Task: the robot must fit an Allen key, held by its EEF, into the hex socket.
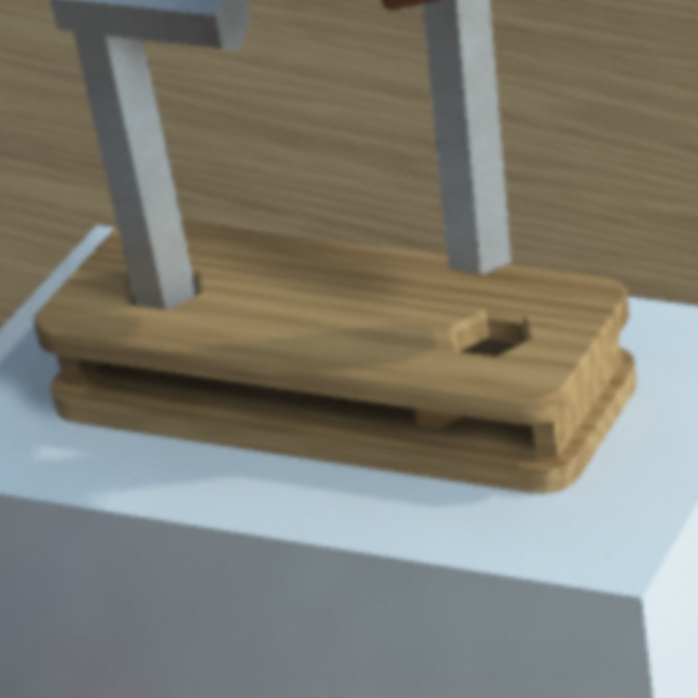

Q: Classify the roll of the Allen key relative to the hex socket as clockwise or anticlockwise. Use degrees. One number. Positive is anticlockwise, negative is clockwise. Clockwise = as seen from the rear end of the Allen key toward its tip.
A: -2.8
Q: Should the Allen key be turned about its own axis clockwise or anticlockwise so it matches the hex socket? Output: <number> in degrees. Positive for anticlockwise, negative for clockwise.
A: +2.8
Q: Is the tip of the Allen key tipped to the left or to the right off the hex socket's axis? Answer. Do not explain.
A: Left
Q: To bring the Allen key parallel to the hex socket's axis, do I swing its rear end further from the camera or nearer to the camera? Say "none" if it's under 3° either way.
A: none
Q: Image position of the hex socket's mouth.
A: (490, 333)
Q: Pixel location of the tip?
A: (478, 258)
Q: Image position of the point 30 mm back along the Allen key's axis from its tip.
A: (459, 45)
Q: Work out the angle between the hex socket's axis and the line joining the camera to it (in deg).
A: 57.5°
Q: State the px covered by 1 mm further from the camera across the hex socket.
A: 4.2
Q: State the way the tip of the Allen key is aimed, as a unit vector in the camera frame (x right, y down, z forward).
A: [0.00, 0.76, 0.66]
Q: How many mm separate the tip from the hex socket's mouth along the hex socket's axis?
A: 11.1 mm
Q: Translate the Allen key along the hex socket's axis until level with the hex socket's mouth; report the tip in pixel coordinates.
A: (489, 333)
